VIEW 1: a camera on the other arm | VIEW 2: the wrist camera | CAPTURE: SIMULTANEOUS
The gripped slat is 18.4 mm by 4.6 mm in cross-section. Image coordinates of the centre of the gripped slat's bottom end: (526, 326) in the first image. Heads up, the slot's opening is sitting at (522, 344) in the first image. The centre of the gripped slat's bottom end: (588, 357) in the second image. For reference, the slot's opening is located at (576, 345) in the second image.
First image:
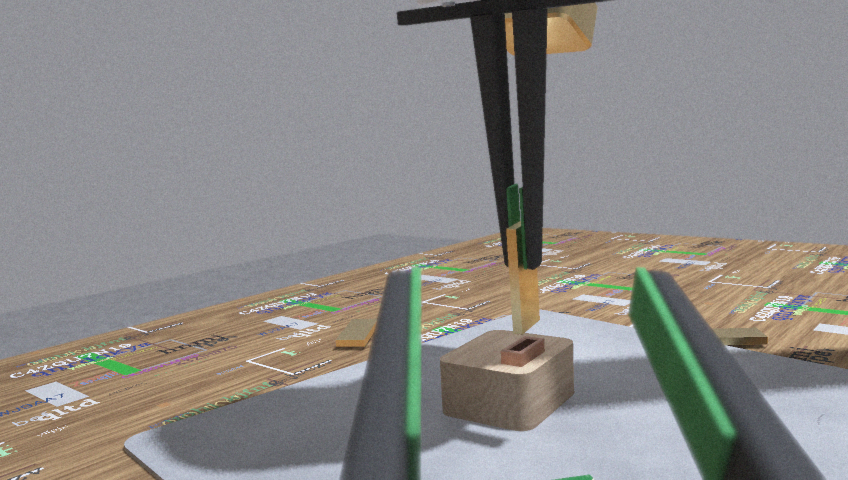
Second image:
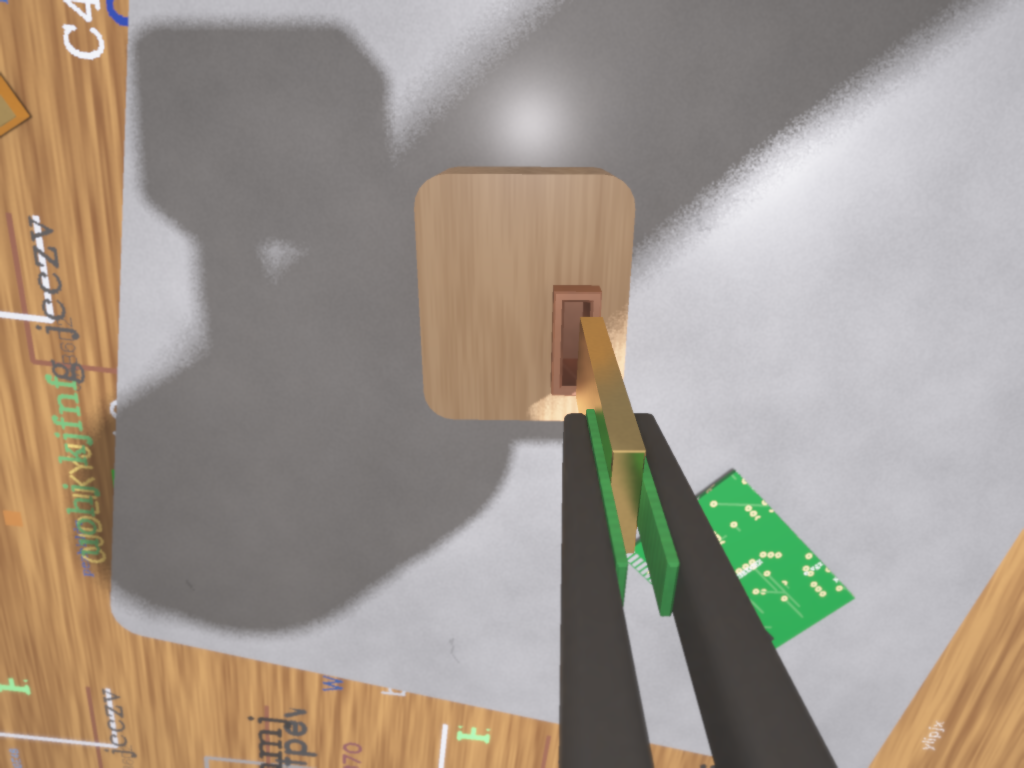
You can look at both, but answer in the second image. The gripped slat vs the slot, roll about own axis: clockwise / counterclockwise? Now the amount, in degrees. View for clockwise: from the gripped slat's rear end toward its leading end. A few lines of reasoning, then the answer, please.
Across its leading end, its midline runs from (577, 357) to (599, 357)
Matched to the slot, that would run from (577, 357) to (599, 357)
So it's rolled about 0°
Answer: 0°
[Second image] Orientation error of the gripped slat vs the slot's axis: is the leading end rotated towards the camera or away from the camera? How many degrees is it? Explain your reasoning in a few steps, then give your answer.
Leading end at (588, 357)
30 mm back along its center line: (607, 435)
If it were straight, that would be at (603, 417)
The difference has a component of 18.5 px away from the camera
At about 5.42 px/mm, that's 18.5 / 5.42 = 3.4 mm
Its rear end leans asin(3.4 / 30) = 7° that way, so its leading end points towards the camera
Answer: 7° towards
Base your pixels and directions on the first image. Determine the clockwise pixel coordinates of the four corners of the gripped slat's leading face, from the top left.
(513, 333), (530, 319), (539, 320), (522, 335)
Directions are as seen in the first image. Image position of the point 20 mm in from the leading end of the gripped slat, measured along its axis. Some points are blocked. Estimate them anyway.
(524, 285)
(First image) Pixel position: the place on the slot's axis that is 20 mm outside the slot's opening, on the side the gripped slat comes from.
(521, 301)
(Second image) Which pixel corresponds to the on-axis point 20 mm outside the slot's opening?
(582, 378)
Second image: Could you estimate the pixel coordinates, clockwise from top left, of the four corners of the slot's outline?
(564, 302), (590, 302), (586, 387), (562, 386)
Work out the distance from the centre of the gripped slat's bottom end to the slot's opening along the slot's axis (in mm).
8.3
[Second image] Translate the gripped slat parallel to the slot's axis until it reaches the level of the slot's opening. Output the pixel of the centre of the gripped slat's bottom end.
(585, 345)
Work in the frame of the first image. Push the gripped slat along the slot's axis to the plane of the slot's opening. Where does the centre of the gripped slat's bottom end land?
(527, 344)
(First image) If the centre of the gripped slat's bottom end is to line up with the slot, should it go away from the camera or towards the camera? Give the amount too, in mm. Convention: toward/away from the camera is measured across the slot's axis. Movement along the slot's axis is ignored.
0.7 mm away
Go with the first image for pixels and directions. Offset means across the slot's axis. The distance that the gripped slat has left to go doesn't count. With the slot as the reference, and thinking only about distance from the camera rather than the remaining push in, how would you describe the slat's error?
Closer to the camera than the target
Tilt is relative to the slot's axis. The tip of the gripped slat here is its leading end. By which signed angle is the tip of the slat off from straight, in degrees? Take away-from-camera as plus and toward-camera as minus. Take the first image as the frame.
+6°
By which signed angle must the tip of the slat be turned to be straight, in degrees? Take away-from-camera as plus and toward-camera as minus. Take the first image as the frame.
-6°
